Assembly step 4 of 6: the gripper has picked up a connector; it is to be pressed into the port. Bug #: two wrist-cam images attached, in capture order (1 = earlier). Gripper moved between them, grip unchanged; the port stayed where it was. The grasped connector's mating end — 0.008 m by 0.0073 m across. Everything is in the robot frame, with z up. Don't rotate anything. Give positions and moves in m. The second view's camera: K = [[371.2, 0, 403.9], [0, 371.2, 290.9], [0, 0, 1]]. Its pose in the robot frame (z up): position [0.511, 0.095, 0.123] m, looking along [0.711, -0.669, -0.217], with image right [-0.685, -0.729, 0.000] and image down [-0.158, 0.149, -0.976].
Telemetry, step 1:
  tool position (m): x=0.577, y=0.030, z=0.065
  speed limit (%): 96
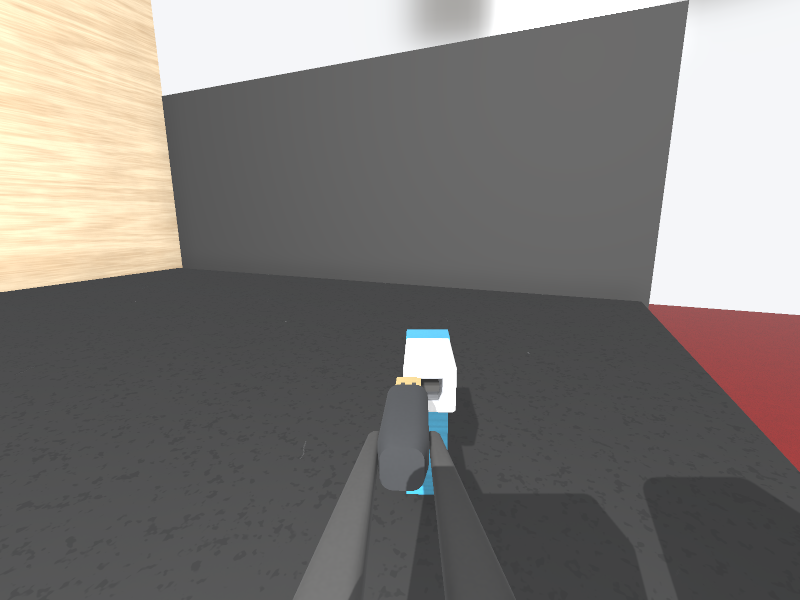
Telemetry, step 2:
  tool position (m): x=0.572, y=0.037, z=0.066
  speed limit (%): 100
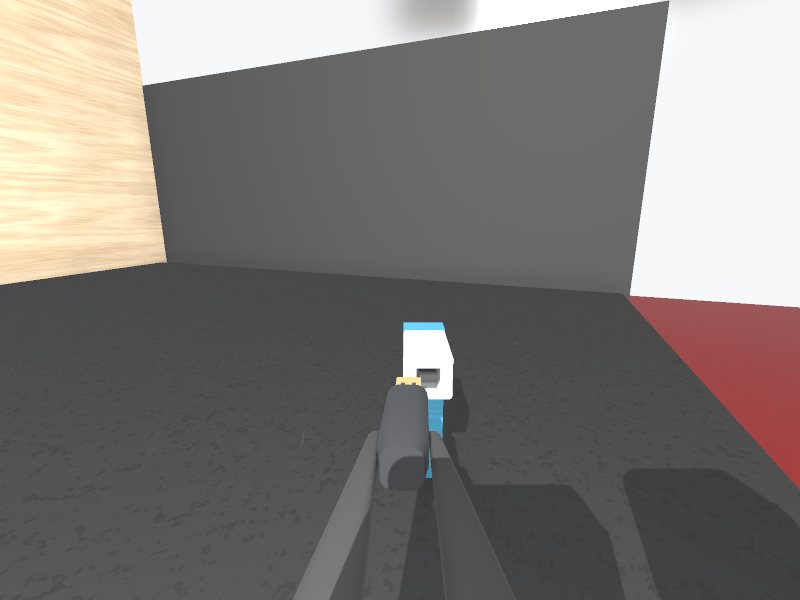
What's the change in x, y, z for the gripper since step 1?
x=-0.005, y=0.007, z=0.001

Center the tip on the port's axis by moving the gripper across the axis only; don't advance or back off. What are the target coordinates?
x=0.567, y=0.032, z=0.065
